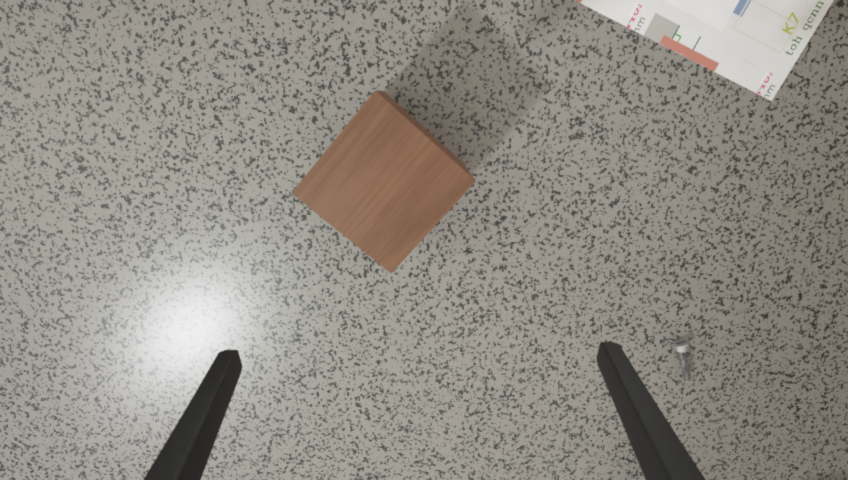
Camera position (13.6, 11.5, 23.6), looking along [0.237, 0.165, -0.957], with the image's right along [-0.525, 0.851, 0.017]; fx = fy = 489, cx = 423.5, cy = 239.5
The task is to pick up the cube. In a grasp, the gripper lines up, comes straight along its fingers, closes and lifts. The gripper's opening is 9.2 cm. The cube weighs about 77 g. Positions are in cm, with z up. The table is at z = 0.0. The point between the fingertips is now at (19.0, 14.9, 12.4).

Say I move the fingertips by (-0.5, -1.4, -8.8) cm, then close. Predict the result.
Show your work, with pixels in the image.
Open fingertips: (285, 225) and (503, 221)
Their height above the table: 3.6 cm
Way in: clear.
The fingers overlap it by 1.6 cm from their tips.
They meet a corner or a slope.
That's too steep for friction to hold.
Answer: It slips out as the fingers close.

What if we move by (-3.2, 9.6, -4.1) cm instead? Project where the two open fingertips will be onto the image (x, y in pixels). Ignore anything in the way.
(566, 354) and (825, 348)

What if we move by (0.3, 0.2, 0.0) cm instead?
(244, 370) and (598, 363)

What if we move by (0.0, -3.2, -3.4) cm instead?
(185, 254) and (479, 249)

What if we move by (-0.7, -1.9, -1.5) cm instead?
(206, 280) and (539, 273)

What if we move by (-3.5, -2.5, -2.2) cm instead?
(241, 177) and (575, 171)

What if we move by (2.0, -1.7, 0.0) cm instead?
(148, 386) and (501, 379)
